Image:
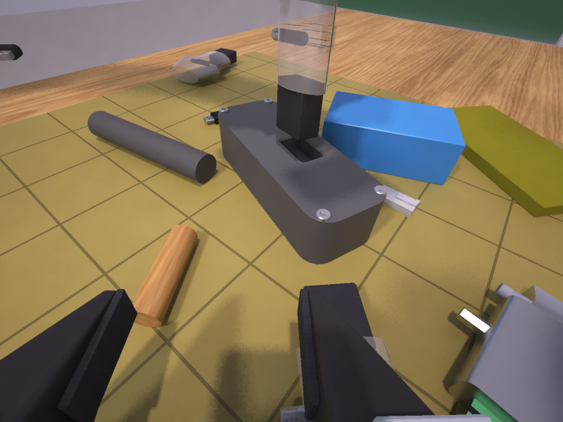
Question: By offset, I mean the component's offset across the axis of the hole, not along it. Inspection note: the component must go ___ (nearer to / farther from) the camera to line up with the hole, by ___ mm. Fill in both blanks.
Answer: Farther from, 7.2 mm

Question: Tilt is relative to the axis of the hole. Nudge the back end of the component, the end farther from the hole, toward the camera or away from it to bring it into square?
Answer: Toward the camera

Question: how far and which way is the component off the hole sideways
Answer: 3.3 mm left
